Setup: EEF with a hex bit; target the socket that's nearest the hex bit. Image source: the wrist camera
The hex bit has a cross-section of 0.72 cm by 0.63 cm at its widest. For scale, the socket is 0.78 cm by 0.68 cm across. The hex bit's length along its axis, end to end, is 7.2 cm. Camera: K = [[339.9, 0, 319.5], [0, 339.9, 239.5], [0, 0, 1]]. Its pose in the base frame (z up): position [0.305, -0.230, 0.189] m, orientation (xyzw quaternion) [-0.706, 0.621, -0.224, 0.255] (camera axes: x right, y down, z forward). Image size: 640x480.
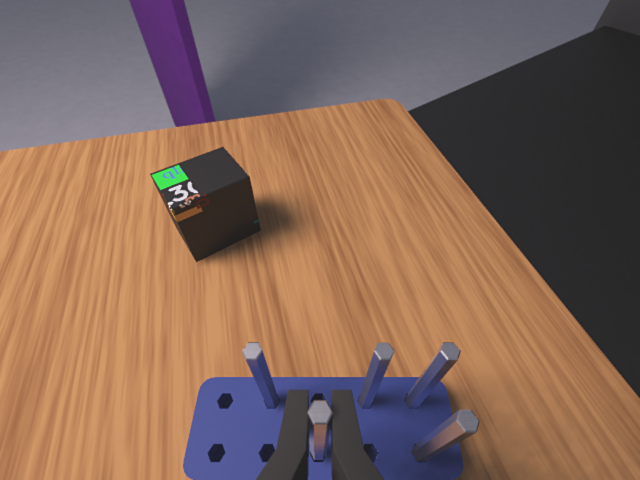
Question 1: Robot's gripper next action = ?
It's lined up and straight, so push it straight in.
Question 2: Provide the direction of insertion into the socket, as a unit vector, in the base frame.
[0.00, 0.00, -1.00]
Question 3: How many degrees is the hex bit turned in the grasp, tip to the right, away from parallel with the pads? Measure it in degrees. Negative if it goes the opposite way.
-1
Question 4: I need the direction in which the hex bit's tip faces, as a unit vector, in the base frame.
[0.00, 0.01, -1.00]
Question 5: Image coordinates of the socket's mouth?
(318, 452)
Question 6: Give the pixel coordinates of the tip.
(318, 451)
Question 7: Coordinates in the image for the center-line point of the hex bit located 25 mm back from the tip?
(319, 441)
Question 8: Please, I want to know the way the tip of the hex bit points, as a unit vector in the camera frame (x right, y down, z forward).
[-0.01, 0.64, 0.77]
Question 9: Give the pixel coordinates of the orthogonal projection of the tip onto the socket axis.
(318, 452)
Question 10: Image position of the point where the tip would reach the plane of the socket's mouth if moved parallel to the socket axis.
(318, 452)
